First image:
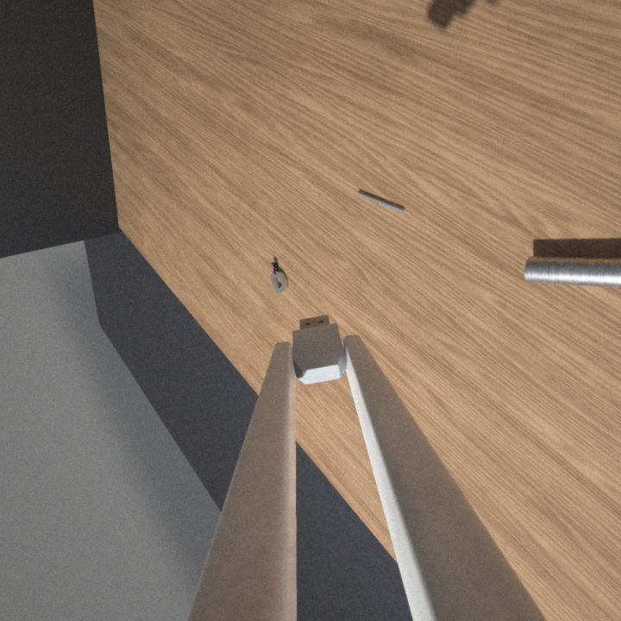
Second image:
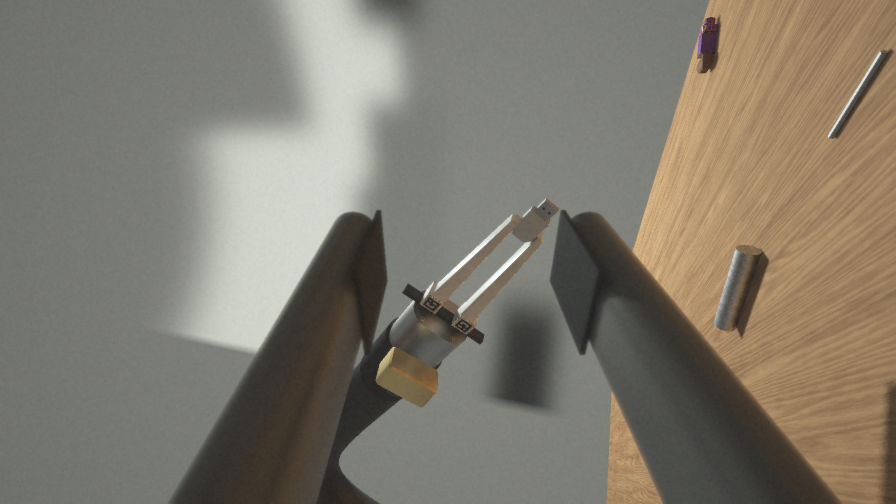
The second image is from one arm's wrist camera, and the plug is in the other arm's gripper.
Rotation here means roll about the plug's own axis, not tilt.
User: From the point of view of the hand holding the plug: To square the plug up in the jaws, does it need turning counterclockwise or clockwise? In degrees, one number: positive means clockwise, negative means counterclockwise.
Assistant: 5

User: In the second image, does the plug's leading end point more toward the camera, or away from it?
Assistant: Toward

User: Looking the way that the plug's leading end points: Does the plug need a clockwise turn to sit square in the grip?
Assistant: Yes
